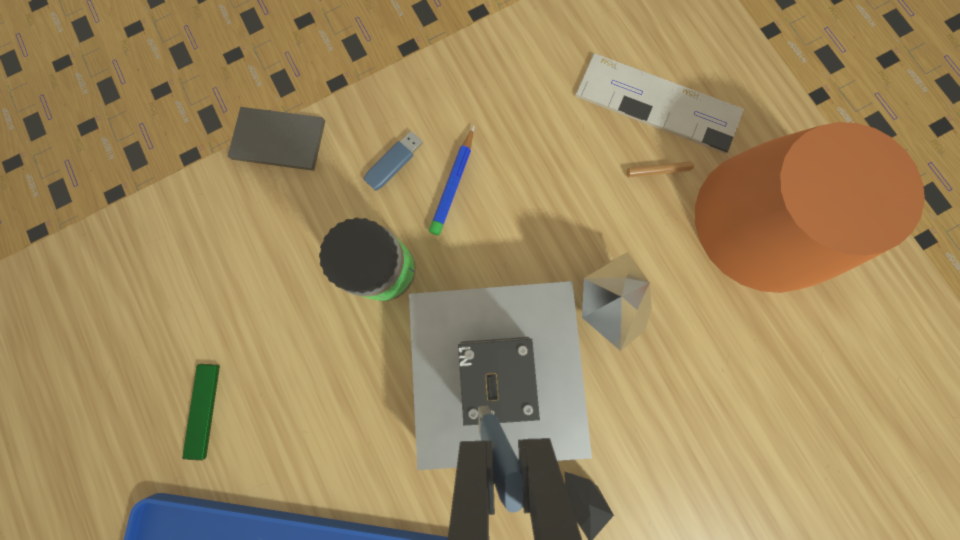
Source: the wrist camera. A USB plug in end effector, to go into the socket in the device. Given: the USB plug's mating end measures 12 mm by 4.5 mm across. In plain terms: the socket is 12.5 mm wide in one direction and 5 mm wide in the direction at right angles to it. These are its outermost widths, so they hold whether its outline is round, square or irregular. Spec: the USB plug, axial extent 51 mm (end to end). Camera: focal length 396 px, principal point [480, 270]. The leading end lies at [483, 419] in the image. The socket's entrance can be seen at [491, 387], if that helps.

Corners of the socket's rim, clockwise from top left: [486, 374], [495, 373], [498, 399], [487, 400]
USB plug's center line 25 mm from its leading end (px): [496, 448]
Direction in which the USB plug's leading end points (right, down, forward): [-0.18, -0.07, 0.98]
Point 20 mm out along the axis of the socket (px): [492, 393]

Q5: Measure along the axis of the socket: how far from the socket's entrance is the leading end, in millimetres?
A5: Can't tell exactly from nearly end-on: roughly 17 to 39 mm. A side view would help.
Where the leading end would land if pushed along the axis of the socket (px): [484, 408]

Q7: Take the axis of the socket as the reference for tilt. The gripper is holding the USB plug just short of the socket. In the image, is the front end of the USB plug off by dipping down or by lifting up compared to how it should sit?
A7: up

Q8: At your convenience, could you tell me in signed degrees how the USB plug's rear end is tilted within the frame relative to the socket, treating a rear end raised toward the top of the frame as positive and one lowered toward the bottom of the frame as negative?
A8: -13°

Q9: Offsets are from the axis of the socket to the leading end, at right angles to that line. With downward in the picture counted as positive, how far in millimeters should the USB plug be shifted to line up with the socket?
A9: -10 mm

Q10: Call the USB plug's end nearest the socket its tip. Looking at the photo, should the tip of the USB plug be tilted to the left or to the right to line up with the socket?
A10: To the right.

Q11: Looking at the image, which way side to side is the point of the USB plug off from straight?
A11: Left

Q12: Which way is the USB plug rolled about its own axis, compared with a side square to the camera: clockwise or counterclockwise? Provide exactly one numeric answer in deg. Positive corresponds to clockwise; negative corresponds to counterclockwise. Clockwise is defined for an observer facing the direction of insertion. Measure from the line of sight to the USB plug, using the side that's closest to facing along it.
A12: 21

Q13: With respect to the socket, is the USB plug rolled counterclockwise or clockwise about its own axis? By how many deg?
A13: Clockwise, 2°
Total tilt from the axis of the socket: 18°
